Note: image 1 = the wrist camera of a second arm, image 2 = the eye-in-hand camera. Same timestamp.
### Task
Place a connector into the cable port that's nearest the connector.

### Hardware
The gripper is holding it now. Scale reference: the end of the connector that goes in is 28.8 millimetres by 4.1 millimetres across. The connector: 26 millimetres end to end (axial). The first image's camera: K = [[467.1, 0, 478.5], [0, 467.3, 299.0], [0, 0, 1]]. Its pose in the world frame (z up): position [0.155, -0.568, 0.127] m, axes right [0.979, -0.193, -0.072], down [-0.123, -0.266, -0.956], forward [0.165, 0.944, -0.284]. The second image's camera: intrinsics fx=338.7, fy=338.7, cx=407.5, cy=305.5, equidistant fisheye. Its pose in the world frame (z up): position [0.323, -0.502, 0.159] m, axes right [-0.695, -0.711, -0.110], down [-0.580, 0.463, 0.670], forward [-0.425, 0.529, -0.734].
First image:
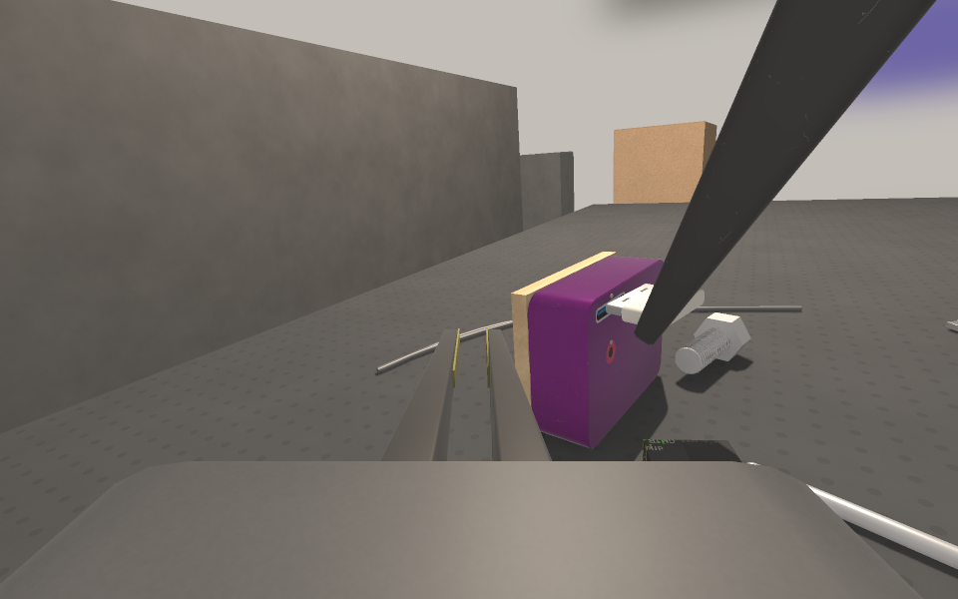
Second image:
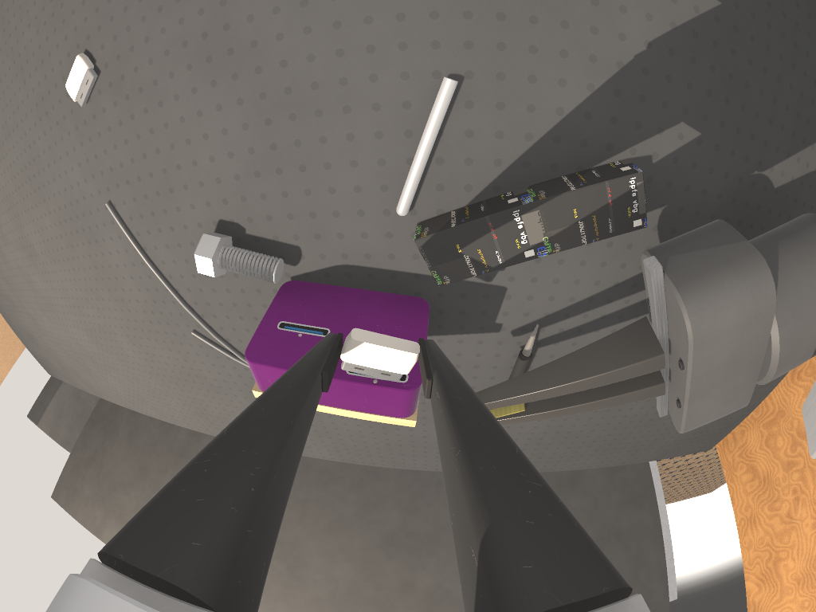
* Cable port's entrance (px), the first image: (611, 306)
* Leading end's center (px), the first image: (626, 297)
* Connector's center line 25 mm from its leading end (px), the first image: (681, 308)
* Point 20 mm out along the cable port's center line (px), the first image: (658, 313)
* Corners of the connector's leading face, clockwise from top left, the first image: (604, 304), (646, 282), (647, 291), (605, 313)
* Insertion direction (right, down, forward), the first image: [-0.78, -0.12, 0.61]
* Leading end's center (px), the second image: (370, 372)
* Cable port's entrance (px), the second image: (377, 373)
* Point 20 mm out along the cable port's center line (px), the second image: (377, 347)
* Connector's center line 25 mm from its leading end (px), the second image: (385, 342)
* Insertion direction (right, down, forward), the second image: [-0.09, 0.73, 0.68]
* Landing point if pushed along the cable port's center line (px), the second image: (370, 379)
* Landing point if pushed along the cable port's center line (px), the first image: (613, 296)
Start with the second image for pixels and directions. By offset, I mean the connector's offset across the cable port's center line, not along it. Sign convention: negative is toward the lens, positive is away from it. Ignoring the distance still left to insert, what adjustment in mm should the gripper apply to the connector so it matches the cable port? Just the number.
3.7
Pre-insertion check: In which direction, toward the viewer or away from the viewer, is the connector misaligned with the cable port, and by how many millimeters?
Toward the viewer, 3.7 mm
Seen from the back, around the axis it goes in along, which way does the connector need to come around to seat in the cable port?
Clockwise
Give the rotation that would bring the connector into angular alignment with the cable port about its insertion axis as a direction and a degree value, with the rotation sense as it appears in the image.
clockwise 6.3 deg
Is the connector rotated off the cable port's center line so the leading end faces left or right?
Left
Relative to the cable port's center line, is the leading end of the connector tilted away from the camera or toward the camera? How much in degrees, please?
Away, 3.8 deg
